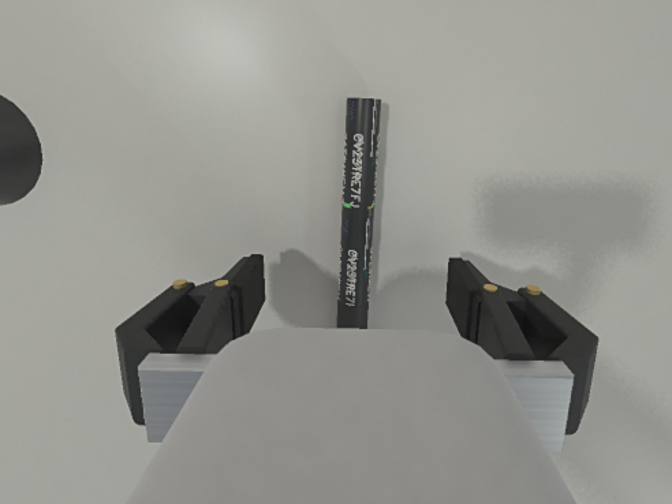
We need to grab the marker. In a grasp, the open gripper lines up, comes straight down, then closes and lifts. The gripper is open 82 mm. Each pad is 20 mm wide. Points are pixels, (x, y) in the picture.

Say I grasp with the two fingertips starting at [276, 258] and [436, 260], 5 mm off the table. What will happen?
It's held firmly, and lifts cleanly.
